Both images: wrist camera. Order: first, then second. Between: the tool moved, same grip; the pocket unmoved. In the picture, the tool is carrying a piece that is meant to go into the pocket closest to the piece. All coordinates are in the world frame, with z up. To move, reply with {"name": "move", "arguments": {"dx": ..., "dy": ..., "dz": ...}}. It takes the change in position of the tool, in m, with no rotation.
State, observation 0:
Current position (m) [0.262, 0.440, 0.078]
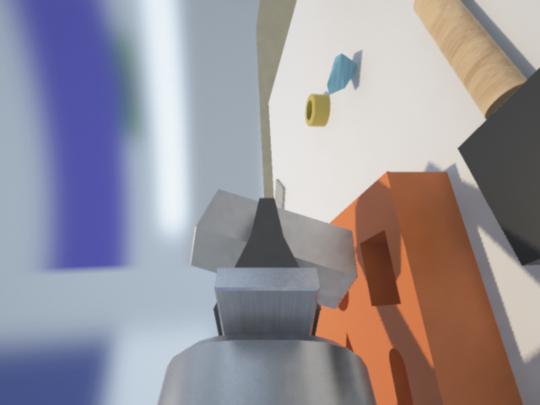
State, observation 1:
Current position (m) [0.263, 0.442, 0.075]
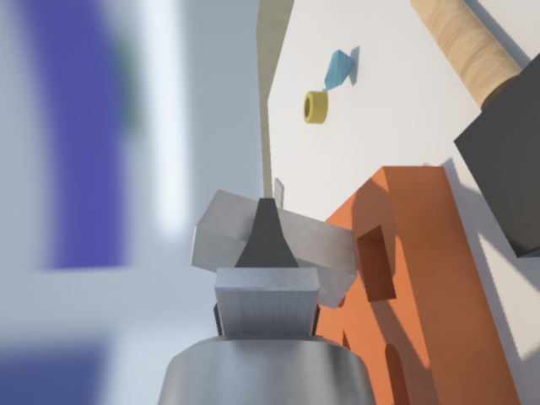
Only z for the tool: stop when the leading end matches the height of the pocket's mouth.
{"name": "move", "arguments": {"dx": 0.000, "dy": 0.000, "dz": -0.012}}
